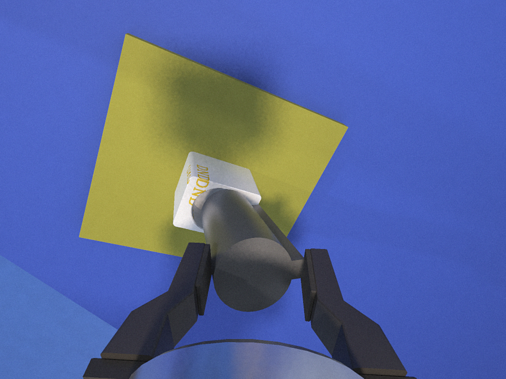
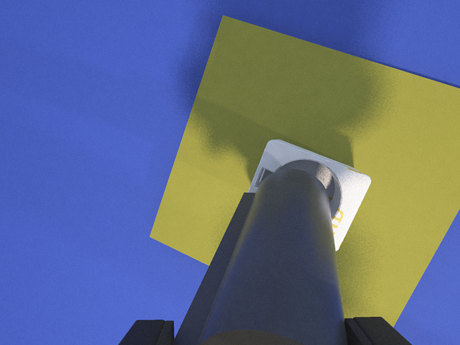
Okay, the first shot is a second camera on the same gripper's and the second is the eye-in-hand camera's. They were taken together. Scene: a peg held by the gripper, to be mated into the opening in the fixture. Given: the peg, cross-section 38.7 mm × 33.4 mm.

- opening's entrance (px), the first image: (217, 211)
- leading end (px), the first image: (226, 213)
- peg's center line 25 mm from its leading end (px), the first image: (232, 227)
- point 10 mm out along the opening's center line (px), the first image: (218, 219)
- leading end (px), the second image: (291, 202)
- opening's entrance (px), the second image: (302, 195)
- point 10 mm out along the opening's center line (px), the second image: (303, 200)
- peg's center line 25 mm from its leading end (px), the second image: (287, 232)
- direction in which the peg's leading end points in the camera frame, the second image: [0.25, -0.37, 0.89]
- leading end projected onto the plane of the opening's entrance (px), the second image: (291, 199)
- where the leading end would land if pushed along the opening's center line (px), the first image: (225, 208)
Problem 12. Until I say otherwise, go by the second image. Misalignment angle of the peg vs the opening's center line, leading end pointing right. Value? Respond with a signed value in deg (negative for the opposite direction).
1
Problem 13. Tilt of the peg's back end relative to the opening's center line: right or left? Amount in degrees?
1° left
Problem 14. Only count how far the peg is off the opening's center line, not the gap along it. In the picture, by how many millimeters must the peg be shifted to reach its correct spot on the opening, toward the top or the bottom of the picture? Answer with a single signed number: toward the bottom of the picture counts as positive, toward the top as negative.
-2 mm
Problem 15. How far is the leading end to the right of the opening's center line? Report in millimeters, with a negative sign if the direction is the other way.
-5
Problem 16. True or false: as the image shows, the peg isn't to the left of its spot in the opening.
False
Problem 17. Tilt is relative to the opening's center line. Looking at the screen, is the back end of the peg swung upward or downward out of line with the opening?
downward
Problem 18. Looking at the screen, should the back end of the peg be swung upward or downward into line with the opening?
upward
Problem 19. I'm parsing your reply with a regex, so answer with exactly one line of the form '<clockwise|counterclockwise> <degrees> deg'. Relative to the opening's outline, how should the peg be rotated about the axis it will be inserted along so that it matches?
clockwise 22 deg
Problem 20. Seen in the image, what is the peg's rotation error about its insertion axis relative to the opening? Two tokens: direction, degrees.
anticlockwise 22
